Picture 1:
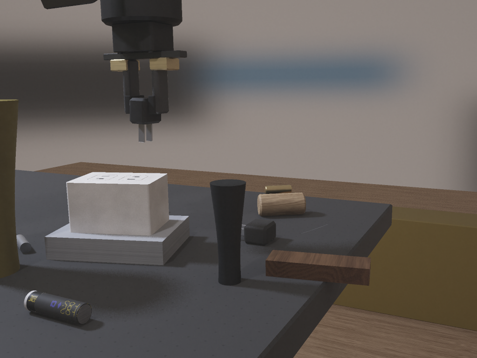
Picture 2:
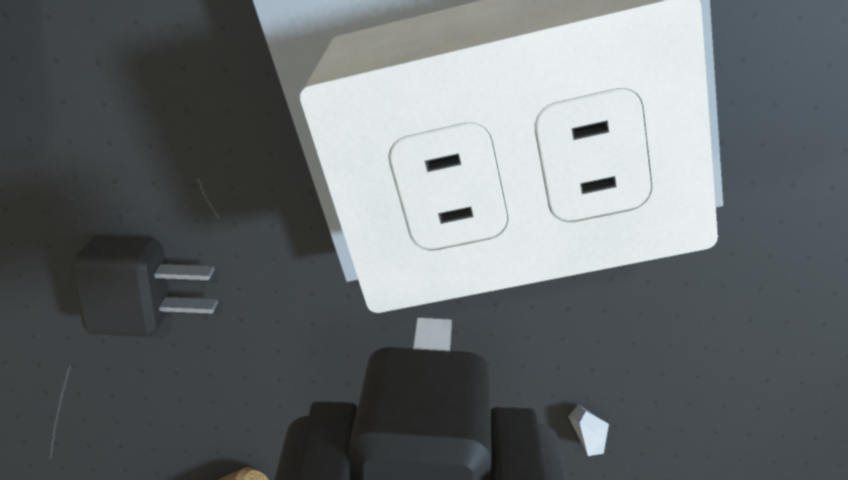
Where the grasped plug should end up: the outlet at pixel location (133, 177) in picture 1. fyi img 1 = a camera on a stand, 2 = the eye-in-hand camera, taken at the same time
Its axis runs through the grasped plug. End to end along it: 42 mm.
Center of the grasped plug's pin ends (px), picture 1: (145, 141)
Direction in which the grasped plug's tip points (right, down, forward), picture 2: [0.08, -0.47, 0.88]
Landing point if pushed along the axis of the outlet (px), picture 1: (147, 174)

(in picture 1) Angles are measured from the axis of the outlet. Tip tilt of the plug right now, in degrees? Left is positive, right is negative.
+3°

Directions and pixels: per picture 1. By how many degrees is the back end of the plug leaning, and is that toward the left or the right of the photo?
3°, toward the right.
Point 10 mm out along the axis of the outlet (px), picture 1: (133, 167)
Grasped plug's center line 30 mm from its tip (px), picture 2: (422, 464)

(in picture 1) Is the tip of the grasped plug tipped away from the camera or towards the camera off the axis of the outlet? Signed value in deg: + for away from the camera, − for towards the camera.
1
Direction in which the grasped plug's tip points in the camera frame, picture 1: [-0.04, 0.98, 0.20]

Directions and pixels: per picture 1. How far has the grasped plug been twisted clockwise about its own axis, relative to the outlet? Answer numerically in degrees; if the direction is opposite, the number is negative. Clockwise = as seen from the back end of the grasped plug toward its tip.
15

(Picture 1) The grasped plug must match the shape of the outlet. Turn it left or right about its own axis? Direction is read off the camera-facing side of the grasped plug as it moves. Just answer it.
Right
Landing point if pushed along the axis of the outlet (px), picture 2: (434, 264)

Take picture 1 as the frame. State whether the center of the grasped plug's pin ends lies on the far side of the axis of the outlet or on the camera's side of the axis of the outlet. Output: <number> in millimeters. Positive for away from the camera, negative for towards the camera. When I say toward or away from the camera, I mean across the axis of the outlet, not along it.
13.5

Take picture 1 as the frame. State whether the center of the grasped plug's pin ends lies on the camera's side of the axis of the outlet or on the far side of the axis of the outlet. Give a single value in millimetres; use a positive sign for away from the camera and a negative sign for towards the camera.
13.5
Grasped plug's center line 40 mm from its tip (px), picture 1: (145, 100)
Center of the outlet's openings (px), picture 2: (449, 189)
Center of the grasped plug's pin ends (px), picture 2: (433, 348)

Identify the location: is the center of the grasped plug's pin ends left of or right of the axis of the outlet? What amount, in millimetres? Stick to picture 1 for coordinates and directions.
Right, 13.2 mm

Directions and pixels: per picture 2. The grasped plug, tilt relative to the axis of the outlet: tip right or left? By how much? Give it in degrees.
Right, 3°

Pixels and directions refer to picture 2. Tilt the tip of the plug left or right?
Left

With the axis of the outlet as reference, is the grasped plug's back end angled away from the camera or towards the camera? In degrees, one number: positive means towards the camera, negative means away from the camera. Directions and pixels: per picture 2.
-1
